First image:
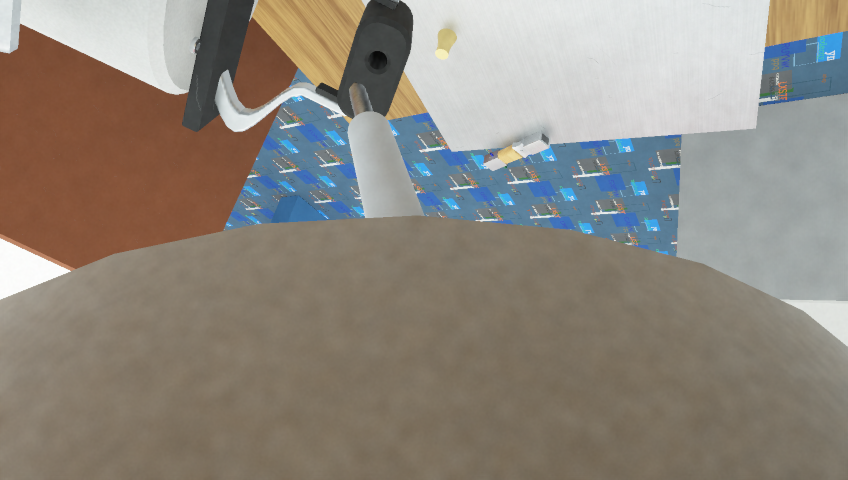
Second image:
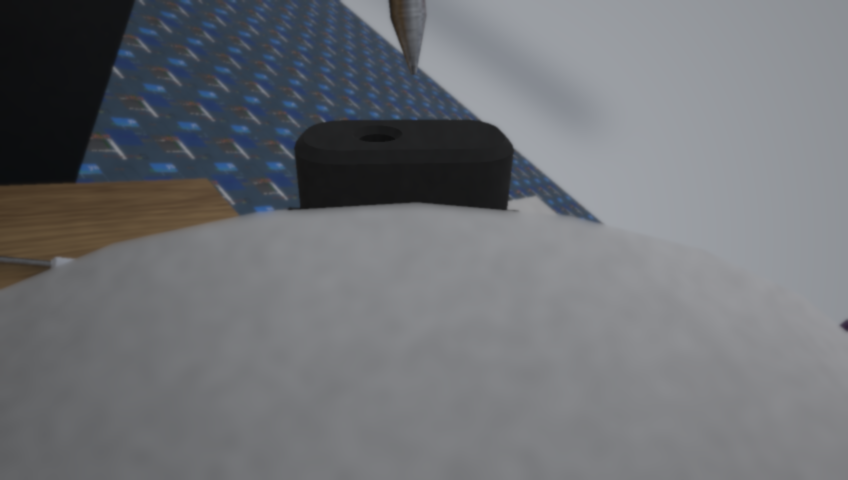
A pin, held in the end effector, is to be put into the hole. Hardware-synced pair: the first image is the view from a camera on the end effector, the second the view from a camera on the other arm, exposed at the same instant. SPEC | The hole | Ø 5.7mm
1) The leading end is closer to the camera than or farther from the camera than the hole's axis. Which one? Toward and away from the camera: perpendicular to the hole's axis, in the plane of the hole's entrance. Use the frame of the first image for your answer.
Farther
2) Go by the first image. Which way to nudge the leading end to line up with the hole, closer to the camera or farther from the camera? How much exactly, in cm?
Closer, 0.5 cm
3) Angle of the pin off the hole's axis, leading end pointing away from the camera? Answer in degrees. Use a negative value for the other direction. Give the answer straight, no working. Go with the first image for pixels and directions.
5
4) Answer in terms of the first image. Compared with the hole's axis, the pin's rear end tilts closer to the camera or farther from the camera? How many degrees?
Closer, 5°
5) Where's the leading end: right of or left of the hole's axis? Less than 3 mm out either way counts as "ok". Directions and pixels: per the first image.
Left
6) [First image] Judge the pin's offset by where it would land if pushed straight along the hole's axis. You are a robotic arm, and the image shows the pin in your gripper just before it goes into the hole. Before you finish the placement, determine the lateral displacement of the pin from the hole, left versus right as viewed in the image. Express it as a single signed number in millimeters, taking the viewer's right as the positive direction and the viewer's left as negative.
-5 mm
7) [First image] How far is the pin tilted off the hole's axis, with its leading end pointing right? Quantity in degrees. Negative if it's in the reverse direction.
-11
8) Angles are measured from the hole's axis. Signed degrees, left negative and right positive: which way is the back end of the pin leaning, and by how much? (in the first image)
+11°
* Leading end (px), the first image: [355, 83]
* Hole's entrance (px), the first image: [377, 61]
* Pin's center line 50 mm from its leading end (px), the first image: [377, 158]
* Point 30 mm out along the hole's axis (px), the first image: [368, 98]
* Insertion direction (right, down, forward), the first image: [0.00, -0.59, 0.81]
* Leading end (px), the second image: [413, 74]
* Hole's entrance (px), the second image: [376, 133]
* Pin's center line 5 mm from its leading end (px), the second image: [410, 36]
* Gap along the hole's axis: 1.0 cm
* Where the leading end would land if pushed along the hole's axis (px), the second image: [412, 142]
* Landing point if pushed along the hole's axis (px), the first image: [358, 72]
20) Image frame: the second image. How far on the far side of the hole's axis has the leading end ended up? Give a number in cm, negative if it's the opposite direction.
-0.4
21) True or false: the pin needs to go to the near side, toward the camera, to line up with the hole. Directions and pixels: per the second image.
False
